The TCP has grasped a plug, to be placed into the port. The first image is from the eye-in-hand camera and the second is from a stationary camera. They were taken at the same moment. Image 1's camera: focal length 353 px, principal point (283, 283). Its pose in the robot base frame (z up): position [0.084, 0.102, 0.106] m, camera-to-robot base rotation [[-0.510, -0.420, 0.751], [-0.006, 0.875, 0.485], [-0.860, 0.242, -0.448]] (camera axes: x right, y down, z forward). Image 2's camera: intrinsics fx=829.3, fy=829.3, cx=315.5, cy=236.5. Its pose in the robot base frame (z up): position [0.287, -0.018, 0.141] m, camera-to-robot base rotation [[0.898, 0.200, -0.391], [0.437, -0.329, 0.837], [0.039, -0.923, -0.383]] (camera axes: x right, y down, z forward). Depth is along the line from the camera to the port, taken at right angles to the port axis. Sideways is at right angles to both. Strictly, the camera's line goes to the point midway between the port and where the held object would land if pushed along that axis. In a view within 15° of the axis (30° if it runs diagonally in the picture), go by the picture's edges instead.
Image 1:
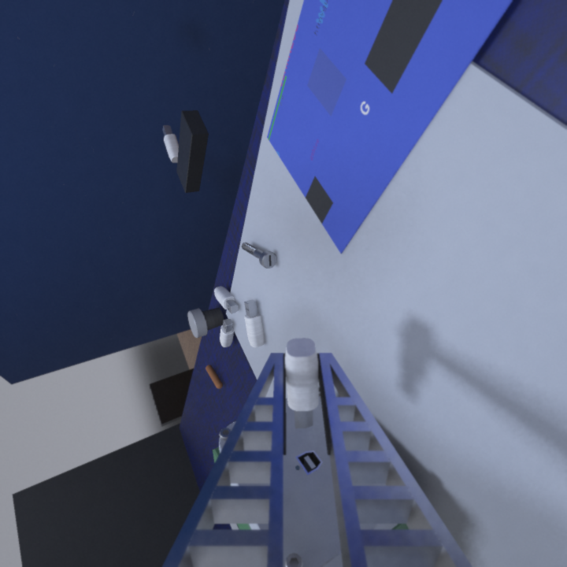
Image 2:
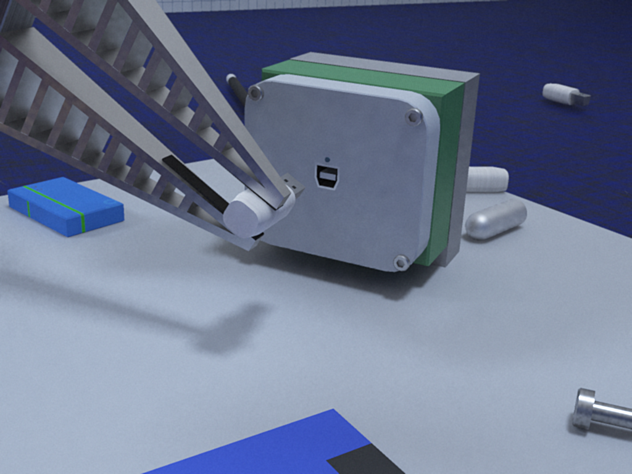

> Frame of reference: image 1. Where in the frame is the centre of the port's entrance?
(310, 461)
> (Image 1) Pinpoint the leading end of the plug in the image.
(303, 420)
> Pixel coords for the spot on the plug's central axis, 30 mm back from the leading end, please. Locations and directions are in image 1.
(301, 363)
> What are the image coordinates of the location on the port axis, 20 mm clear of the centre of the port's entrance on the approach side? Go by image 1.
(311, 431)
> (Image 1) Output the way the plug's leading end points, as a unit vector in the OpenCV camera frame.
[0.05, 0.89, 0.46]
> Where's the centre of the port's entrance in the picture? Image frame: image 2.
(326, 176)
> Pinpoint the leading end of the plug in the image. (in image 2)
(291, 187)
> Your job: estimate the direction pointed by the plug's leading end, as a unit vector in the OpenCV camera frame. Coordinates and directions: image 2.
[0.38, -0.31, 0.87]
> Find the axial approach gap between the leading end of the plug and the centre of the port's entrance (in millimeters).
29.3 mm
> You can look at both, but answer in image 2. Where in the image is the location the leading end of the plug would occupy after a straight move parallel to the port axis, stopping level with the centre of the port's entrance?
(328, 165)
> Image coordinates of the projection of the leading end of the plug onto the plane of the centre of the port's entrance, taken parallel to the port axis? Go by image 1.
(301, 465)
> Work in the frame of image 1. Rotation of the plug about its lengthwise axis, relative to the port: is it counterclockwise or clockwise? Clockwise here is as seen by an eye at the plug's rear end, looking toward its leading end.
clockwise
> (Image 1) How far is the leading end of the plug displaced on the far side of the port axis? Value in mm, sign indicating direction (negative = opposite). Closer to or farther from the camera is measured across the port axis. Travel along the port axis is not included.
-2.4
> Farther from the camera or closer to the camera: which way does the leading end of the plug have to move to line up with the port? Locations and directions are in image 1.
farther
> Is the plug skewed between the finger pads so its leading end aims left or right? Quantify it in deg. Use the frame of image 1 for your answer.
right, 3°
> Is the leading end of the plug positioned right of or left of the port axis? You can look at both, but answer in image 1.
left
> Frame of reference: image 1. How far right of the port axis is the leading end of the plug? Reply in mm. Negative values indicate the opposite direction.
-3.7
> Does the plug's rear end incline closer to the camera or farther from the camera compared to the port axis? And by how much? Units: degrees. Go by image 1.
farther, 1°
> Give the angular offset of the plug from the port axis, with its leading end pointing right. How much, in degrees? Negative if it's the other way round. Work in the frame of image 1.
4
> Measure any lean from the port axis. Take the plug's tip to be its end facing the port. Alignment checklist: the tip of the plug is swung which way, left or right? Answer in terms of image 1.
right
